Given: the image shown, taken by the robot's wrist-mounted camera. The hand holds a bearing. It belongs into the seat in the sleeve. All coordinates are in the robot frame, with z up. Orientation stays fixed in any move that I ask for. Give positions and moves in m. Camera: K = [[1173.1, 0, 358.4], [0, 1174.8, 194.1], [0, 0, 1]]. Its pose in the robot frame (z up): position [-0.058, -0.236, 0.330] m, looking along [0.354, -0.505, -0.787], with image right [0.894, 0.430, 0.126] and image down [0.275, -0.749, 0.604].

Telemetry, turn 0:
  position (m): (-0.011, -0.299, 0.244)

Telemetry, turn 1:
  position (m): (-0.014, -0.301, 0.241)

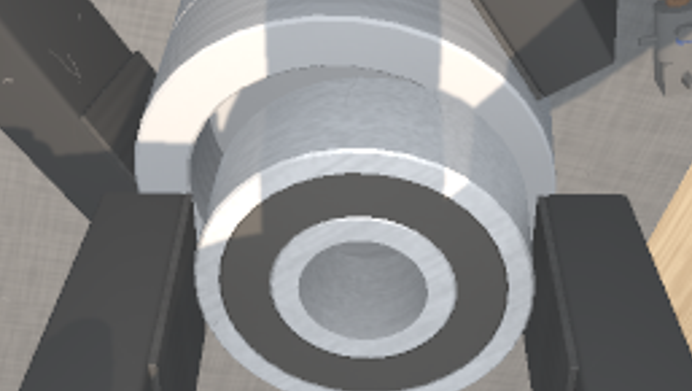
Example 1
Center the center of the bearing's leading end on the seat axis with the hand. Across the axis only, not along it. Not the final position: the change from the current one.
(-0.003, -0.001, -0.001)
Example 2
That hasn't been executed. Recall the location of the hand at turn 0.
(-0.011, -0.299, 0.244)
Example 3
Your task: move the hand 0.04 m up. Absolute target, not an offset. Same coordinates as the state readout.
(-0.014, -0.301, 0.281)
